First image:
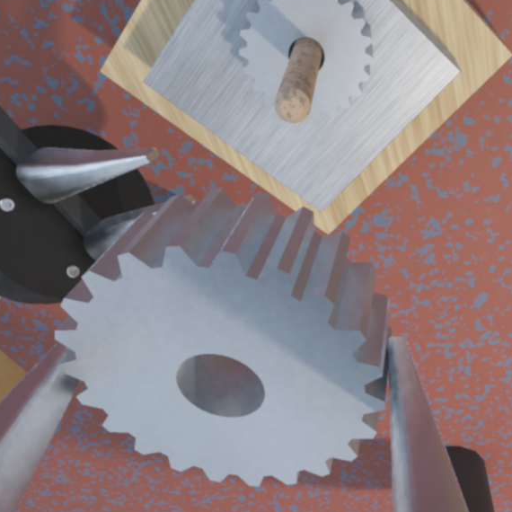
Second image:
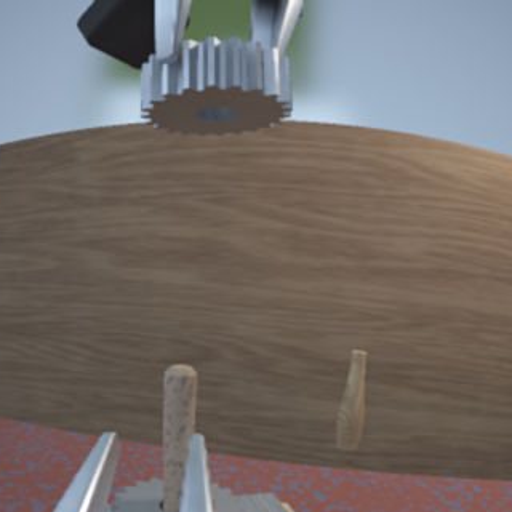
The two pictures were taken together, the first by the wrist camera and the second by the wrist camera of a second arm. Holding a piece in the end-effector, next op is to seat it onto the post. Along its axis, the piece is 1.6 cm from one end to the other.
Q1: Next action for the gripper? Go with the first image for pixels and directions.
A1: Tilt the piece's back end 7° right, pivoting on its leading end. Shift the piece 2.9 mm left and 3.9 mm closer to the camera. Then push it straight on.
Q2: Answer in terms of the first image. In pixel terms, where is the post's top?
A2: (291, 108)
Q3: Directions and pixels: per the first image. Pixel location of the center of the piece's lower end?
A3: (251, 316)
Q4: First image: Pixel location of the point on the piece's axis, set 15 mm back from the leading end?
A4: (223, 380)
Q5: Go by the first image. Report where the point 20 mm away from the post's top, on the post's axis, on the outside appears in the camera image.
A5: (283, 137)
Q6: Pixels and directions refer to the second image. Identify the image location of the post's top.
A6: (181, 366)
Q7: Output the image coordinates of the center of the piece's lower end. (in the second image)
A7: (216, 114)
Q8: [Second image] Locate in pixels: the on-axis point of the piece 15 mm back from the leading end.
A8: (216, 75)
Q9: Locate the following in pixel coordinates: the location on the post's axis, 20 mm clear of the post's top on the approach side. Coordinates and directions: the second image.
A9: (184, 304)
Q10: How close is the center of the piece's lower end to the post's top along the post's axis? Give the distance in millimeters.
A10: 83.7 mm
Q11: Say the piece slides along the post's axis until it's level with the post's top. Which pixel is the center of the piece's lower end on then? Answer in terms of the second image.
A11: (195, 368)
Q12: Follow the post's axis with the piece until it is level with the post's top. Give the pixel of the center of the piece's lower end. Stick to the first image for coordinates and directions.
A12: (298, 123)
